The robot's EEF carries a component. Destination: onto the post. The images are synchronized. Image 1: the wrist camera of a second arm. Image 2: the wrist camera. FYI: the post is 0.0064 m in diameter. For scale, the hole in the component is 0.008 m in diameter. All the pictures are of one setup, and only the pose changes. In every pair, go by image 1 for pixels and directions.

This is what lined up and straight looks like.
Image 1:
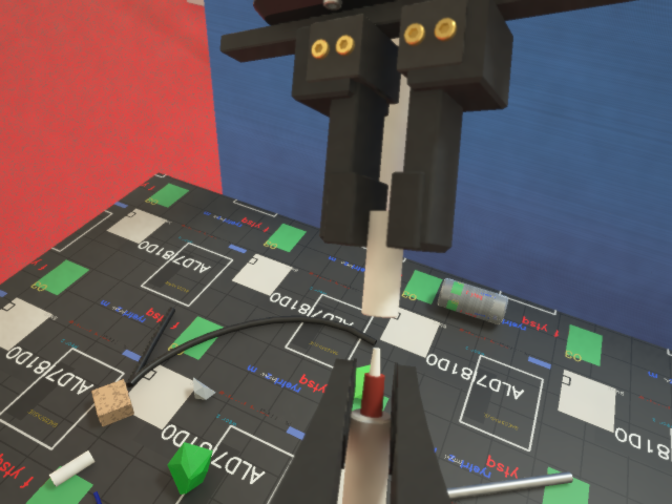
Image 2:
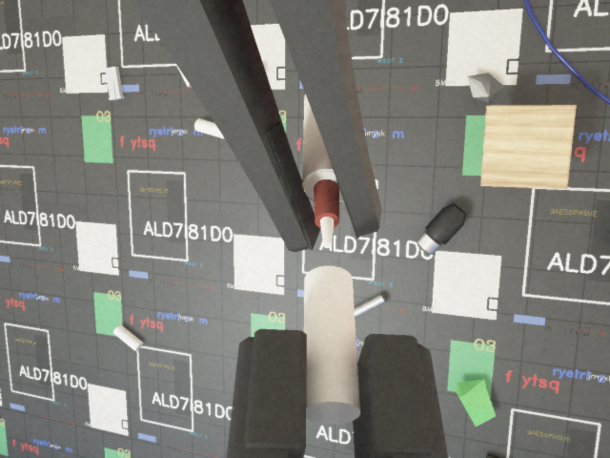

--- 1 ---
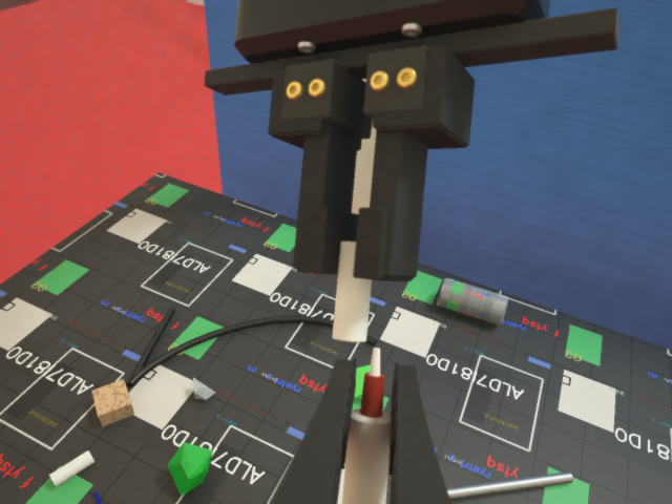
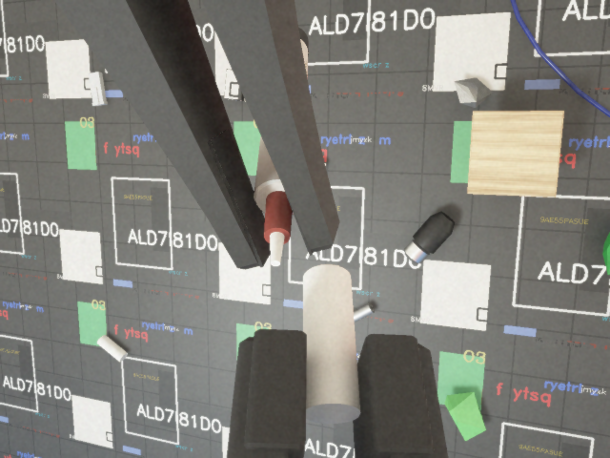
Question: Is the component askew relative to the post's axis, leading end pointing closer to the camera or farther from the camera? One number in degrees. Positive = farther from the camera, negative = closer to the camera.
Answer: -3

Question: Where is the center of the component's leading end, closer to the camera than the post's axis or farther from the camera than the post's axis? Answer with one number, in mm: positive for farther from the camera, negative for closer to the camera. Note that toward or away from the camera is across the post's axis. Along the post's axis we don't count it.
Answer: +8

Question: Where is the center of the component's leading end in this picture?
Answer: x=349, y=339

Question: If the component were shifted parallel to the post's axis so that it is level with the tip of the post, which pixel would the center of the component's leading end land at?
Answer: x=349, y=341

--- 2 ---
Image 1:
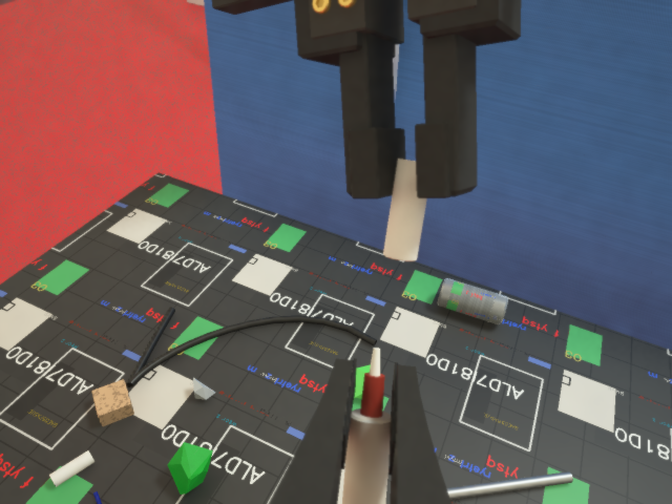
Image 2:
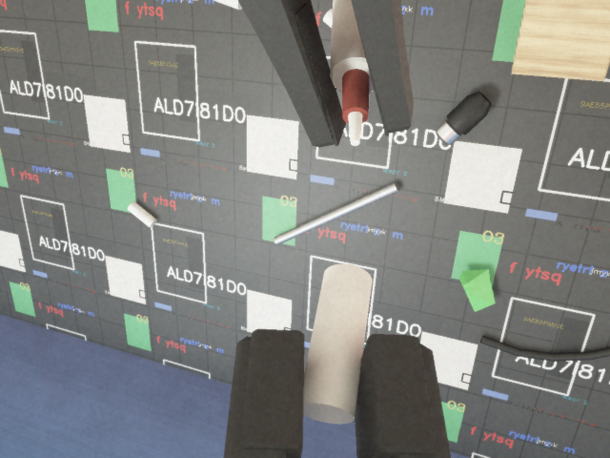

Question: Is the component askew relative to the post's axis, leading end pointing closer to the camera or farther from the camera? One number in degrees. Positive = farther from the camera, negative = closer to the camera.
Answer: +11

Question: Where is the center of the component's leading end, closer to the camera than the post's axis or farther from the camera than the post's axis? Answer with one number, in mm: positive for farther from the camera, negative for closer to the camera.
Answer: +11

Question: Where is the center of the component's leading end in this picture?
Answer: x=399, y=257

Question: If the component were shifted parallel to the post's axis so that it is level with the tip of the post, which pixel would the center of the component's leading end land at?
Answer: x=392, y=343

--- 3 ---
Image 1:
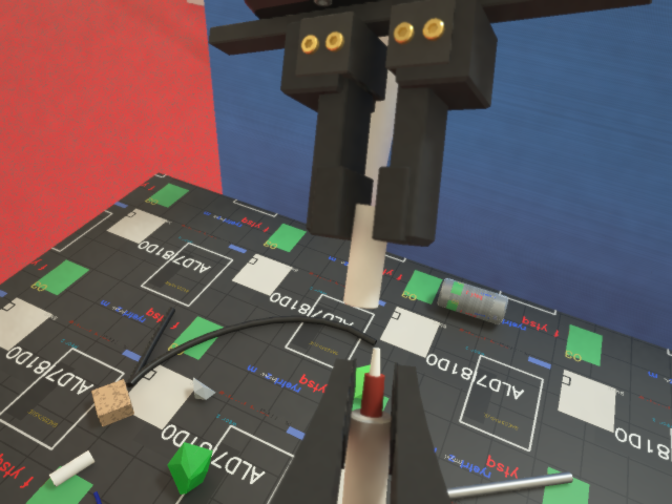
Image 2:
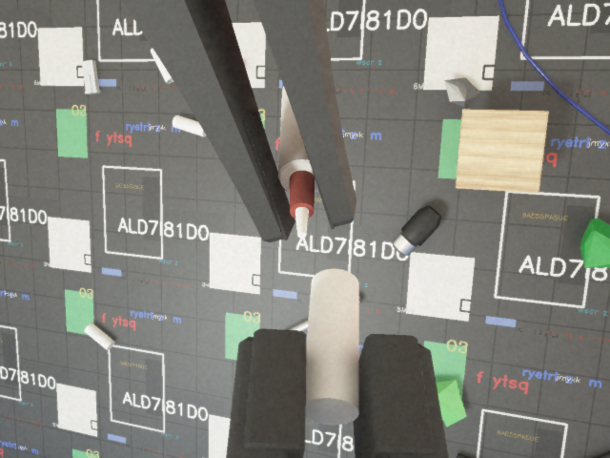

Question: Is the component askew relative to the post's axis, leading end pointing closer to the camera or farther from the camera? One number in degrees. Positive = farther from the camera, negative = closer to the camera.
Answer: +5

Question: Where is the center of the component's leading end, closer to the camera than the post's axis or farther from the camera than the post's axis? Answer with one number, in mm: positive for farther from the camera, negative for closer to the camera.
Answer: +5

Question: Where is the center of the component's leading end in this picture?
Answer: x=360, y=304

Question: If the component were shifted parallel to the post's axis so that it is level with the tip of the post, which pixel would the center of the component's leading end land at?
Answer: x=357, y=343

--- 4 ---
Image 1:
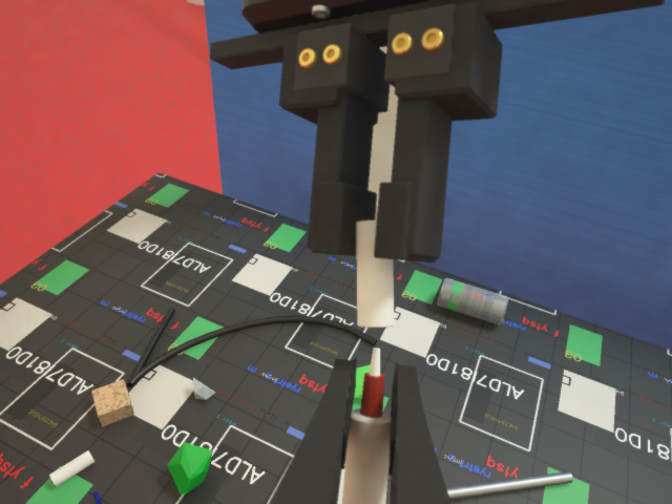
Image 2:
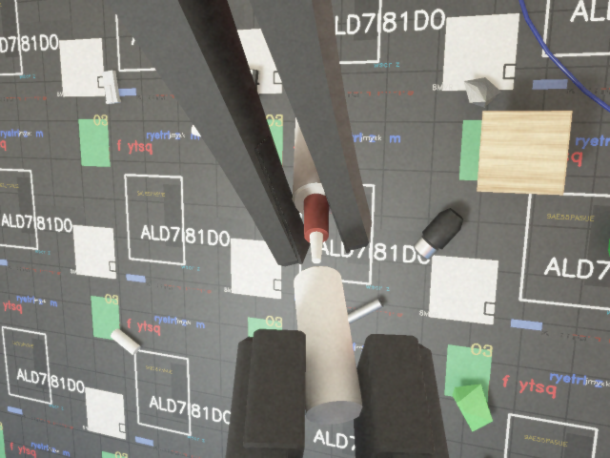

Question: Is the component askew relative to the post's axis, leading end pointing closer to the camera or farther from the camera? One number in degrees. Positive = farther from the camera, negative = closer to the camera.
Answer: -2

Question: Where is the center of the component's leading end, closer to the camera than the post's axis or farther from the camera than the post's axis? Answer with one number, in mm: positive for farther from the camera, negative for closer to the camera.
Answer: -2

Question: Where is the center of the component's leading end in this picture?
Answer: x=375, y=325

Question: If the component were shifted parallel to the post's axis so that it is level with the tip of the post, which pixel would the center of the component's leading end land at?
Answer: x=373, y=349
